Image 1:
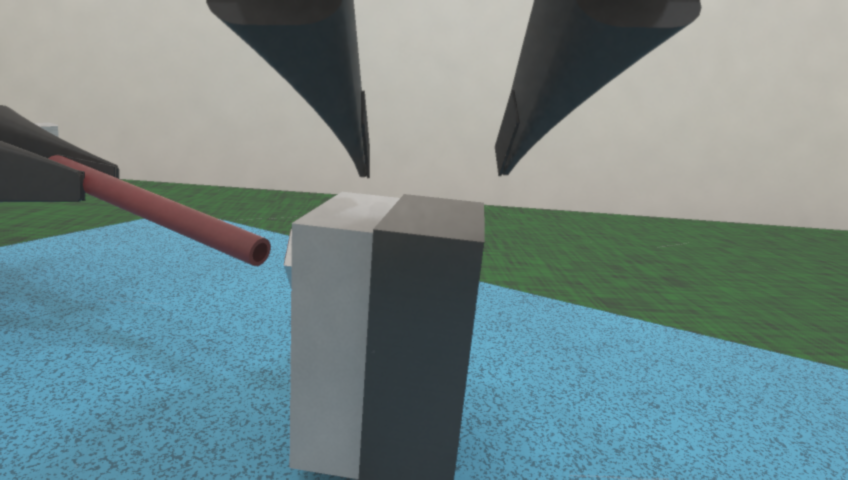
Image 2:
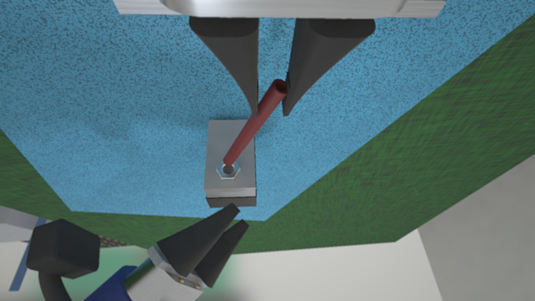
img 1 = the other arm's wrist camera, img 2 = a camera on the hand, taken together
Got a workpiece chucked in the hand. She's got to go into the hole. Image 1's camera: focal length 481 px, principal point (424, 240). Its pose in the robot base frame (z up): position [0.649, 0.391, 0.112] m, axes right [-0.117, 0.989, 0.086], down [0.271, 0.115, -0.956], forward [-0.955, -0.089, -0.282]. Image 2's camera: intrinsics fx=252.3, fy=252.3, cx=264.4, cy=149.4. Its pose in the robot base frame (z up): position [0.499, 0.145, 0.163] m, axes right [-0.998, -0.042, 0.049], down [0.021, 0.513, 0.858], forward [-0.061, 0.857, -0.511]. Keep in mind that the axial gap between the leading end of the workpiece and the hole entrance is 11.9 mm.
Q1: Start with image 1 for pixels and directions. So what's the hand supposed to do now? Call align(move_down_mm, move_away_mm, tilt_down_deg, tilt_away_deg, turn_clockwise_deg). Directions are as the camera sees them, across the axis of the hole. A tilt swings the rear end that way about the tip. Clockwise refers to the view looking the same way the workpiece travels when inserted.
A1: align(-0.9, -1.6, 13, -16, 0)
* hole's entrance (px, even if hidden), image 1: (296, 253)
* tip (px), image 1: (260, 252)
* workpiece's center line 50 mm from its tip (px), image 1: (149, 205)
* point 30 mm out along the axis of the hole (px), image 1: (201, 242)
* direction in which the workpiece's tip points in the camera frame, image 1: [0.88, 0.31, -0.36]
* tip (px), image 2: (228, 160)
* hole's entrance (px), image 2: (228, 168)
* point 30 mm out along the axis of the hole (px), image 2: (224, 150)
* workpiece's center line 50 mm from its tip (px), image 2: (247, 133)
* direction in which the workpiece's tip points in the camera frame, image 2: [-0.37, 0.39, 0.84]
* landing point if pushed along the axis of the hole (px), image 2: (229, 167)
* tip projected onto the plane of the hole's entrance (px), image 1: (298, 257)
